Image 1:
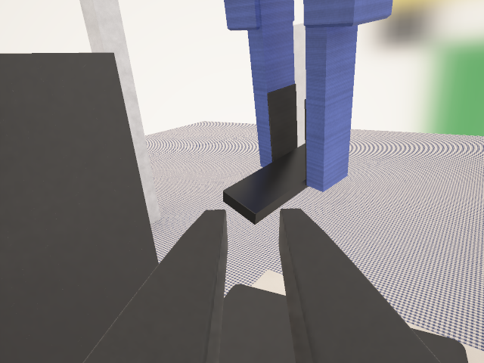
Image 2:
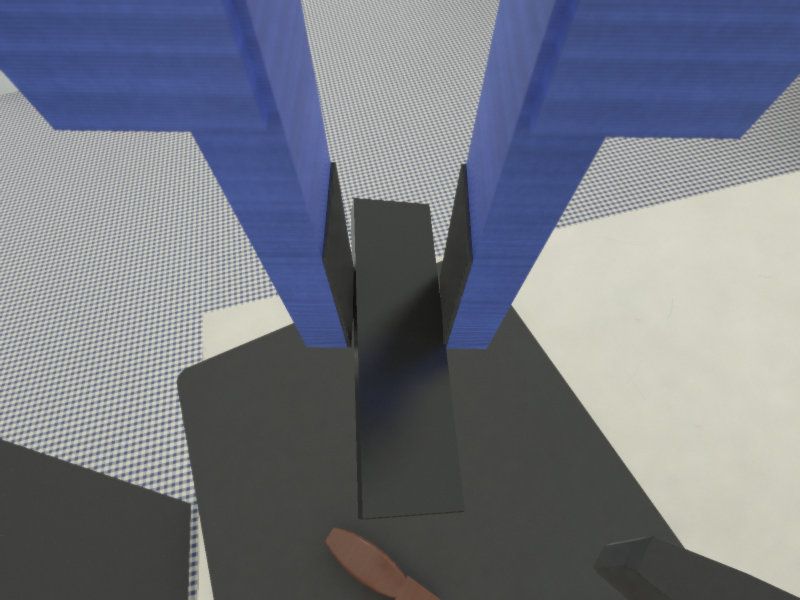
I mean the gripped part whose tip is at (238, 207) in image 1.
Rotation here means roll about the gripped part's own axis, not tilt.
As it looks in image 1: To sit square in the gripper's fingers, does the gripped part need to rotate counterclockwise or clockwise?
counterclockwise

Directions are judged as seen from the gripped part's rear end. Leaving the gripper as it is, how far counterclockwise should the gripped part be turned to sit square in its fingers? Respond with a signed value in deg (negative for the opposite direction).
-12
